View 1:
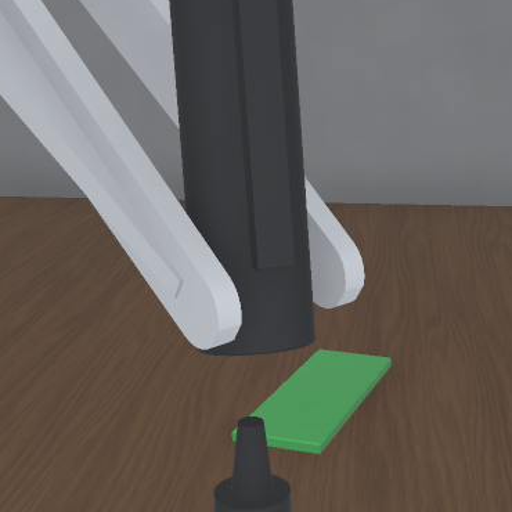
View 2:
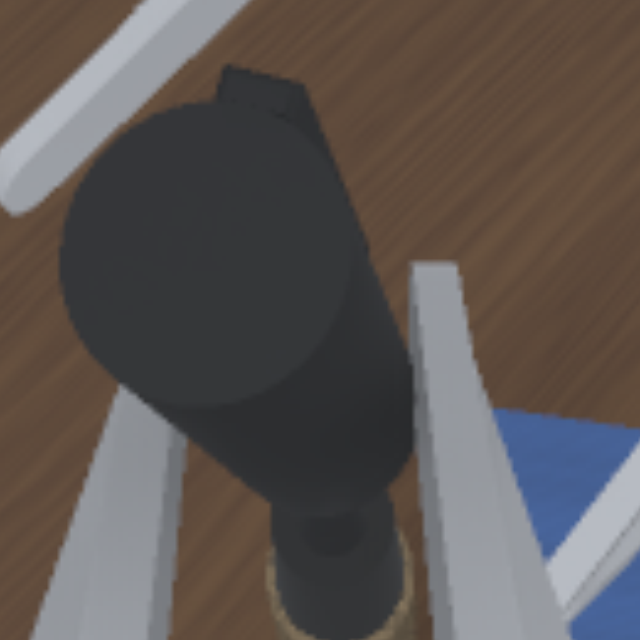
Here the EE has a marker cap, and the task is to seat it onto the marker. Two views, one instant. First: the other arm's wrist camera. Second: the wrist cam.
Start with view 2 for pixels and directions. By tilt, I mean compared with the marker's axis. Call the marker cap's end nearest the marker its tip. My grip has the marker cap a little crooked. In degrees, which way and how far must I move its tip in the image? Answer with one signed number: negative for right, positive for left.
5°

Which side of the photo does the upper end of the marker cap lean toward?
The left.

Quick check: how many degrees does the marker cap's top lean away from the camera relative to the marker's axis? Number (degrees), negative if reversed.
-10

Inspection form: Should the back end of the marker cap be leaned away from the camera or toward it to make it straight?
The back end should be leaned 10° away from the camera.

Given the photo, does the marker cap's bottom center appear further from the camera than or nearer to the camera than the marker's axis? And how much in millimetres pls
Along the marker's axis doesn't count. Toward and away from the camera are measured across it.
1.7 mm further
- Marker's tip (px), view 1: [250, 421]
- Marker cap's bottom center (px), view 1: [256, 345]
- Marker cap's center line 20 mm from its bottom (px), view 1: [245, 188]
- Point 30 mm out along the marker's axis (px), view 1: [245, 199]
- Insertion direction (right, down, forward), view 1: [-0.02, 0.96, 0.28]
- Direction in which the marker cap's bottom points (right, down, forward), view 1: [0.06, 0.99, 0.09]
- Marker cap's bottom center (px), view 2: [320, 405]
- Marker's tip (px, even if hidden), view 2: [327, 478]
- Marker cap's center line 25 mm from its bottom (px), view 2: [274, 342]
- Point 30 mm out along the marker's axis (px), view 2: [307, 329]
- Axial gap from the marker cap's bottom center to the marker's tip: 11.2 mm
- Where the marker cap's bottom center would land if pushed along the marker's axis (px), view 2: [326, 456]
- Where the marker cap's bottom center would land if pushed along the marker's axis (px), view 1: [258, 425]
